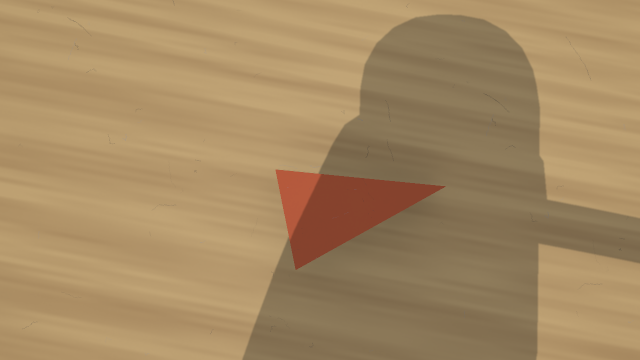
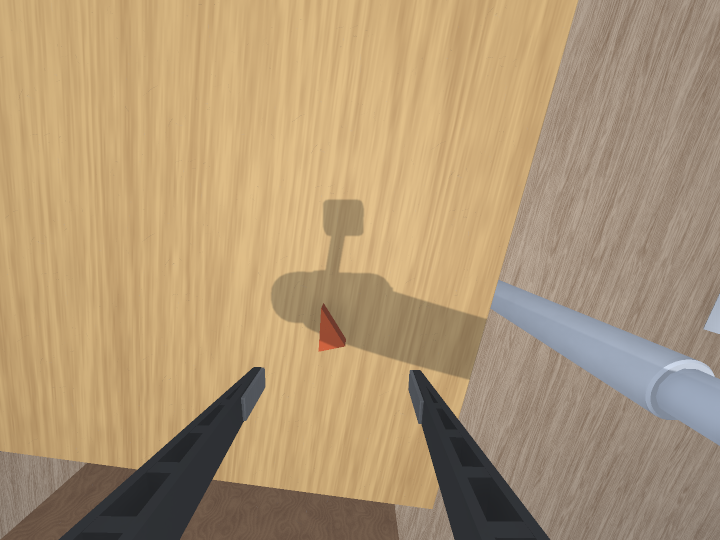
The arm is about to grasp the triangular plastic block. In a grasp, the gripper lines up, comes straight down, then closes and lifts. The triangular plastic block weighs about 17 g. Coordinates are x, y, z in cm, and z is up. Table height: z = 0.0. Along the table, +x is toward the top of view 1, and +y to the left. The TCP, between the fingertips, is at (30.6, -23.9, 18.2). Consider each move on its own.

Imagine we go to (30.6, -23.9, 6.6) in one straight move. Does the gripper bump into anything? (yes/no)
no

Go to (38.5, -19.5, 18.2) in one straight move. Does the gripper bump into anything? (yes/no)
no

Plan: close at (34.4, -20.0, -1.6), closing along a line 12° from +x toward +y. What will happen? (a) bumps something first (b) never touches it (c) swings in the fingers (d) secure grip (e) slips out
a

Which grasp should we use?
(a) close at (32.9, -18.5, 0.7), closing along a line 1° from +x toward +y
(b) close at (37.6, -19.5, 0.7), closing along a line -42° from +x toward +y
(a)

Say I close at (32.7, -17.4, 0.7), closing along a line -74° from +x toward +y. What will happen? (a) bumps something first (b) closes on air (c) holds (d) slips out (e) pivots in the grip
a

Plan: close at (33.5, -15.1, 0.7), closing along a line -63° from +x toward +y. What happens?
A finger catches its edge, and pushes it aside.

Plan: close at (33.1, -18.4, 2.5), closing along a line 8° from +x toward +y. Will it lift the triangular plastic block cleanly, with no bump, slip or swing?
No
